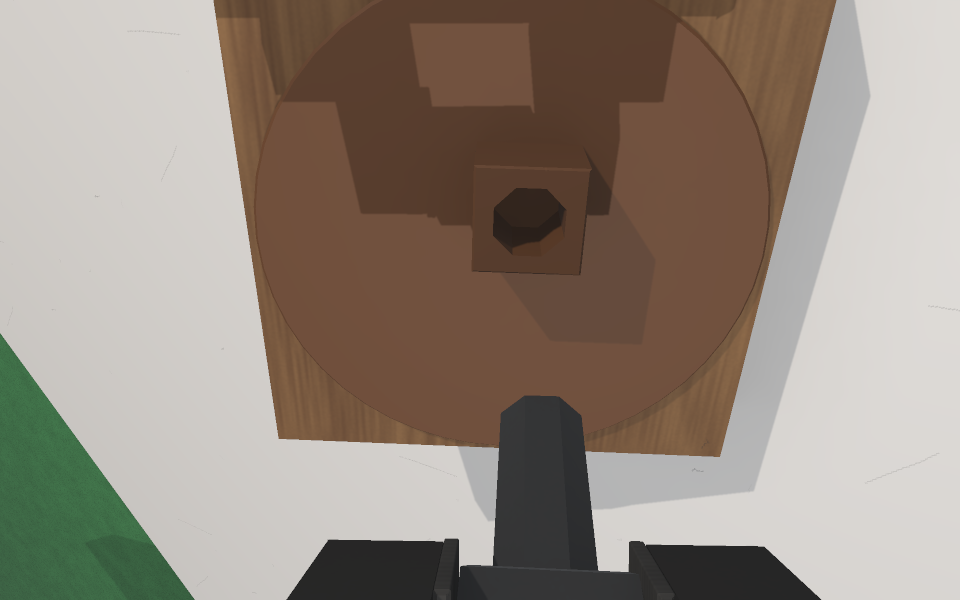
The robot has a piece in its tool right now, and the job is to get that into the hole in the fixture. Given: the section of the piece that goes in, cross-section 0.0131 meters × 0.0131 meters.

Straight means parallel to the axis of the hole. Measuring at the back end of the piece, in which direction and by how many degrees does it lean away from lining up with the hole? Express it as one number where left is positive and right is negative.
+2.1°
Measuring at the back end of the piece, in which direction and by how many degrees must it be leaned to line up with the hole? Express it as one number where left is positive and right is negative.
-2.1°
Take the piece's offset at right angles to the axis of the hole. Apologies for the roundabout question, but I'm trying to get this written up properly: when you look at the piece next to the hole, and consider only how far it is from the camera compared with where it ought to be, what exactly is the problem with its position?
It's too far from the camera
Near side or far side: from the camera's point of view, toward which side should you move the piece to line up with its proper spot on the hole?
Near side
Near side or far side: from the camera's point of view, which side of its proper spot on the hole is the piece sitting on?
Far side
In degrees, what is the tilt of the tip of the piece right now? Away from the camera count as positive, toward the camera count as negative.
-2.4°
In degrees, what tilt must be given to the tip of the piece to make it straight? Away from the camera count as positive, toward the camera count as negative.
+2.4°
